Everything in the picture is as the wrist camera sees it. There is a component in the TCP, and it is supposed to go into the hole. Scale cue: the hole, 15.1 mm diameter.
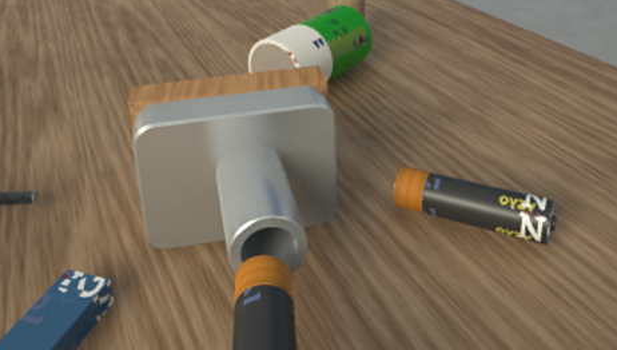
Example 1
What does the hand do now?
Tilt the component's tail end 8 degrees to the right, pivoting on its tip. Shift the component 2.8 mm to the right and 1.4 mm toward the viewer. Then push it straight in.
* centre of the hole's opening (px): (269, 251)
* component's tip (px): (263, 277)
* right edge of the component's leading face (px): (291, 272)
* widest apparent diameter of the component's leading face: 57 px
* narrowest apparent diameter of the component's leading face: 45 px
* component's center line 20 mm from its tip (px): (264, 341)
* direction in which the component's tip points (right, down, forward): [-0.04, -0.34, 0.94]
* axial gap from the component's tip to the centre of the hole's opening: 7.2 mm
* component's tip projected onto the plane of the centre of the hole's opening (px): (259, 258)
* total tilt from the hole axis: 8 degrees
